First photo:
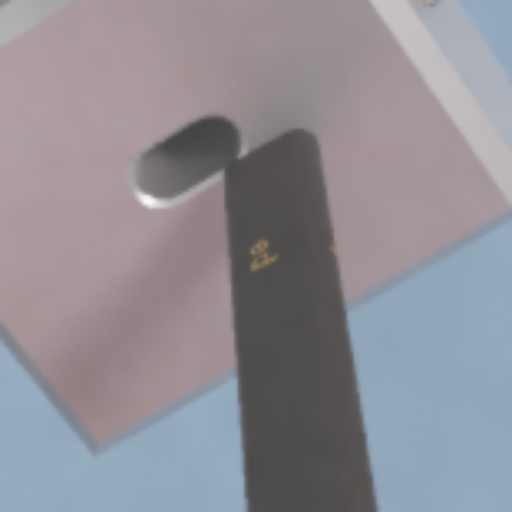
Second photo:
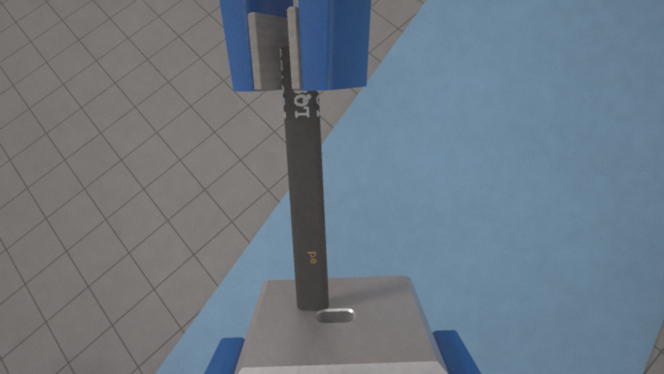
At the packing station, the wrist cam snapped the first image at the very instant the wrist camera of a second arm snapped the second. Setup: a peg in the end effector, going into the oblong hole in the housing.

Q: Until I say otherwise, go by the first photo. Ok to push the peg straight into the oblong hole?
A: Not yet. Tilt the peg's back end 3.2° to the left and 3.9° nearer to the camera, pivoting on its tip. Turn it 2.3° anticlockwise, as seen from its back end. Shift the peg 6.9 mm to the left. Then slide it straight in.
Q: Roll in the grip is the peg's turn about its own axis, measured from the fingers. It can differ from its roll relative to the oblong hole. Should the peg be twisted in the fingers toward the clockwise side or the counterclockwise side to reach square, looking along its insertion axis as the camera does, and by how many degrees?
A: the clockwise side, 27.6 degrees
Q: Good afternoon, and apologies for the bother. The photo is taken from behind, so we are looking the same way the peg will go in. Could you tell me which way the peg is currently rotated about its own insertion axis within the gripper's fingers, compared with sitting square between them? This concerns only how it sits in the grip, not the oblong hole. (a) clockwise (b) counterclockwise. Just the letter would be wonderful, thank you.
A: b
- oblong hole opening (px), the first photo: [187, 161]
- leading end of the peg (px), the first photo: [271, 160]
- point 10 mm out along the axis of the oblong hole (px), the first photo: [182, 222]
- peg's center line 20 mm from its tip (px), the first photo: [287, 307]
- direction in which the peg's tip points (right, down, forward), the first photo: [-0.06, -0.37, 0.93]
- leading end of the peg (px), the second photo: [313, 306]
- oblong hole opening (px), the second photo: [335, 315]
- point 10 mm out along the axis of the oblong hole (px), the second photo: [334, 281]
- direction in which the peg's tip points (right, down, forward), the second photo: [0.04, 0.98, 0.21]
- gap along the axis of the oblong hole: 0.3 mm
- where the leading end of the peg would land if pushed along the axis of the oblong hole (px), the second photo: [313, 307]
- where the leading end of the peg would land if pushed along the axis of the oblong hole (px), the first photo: [271, 159]
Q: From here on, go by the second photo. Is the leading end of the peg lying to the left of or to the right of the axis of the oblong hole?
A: left
